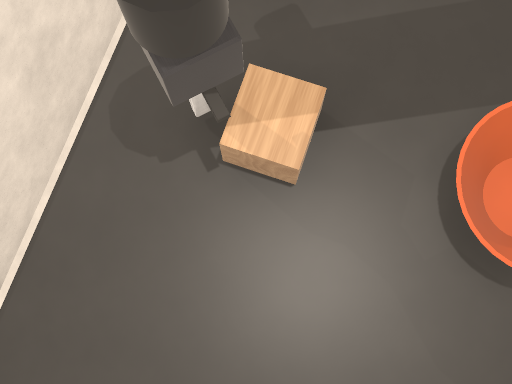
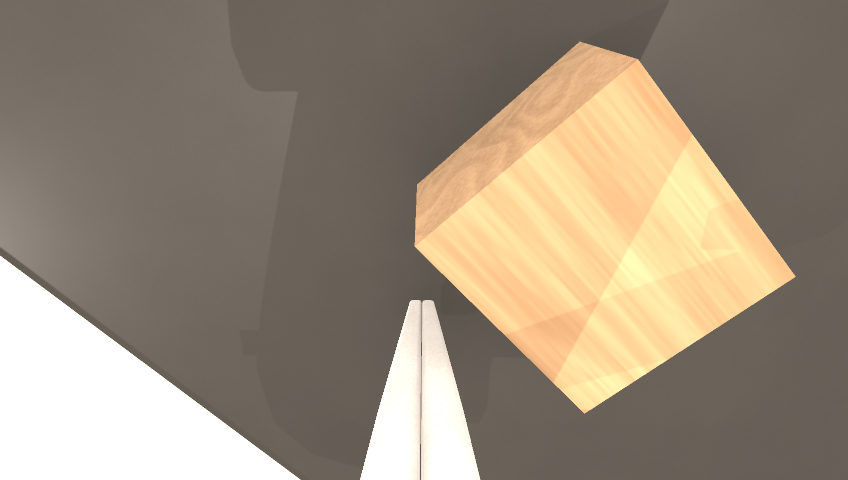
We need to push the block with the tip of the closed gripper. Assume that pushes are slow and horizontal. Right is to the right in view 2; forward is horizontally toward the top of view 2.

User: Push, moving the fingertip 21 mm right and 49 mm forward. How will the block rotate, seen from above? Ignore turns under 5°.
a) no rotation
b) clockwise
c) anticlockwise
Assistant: b

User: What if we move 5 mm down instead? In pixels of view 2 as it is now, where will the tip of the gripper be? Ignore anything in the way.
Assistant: (421, 308)
